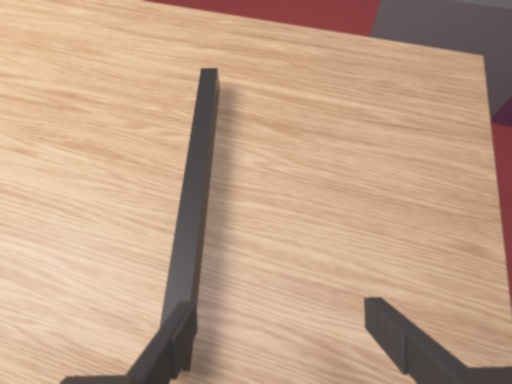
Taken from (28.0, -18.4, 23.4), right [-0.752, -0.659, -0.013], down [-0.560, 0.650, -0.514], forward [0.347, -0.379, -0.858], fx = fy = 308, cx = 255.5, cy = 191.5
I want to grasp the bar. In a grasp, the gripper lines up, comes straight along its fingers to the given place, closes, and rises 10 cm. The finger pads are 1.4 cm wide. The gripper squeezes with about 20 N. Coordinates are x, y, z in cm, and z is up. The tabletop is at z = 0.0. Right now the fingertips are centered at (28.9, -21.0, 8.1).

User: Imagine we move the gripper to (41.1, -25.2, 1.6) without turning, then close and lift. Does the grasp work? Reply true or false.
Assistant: true

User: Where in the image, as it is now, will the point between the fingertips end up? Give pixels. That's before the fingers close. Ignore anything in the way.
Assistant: (194, 185)

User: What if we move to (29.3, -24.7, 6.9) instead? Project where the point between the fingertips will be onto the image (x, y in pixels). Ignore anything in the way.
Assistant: (316, 258)

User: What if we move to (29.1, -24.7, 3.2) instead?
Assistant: (310, 279)

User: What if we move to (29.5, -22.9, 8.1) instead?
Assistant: (295, 275)

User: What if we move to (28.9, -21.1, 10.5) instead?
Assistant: (286, 300)

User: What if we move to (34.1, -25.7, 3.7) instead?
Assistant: (262, 220)

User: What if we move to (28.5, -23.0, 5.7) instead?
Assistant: (307, 298)
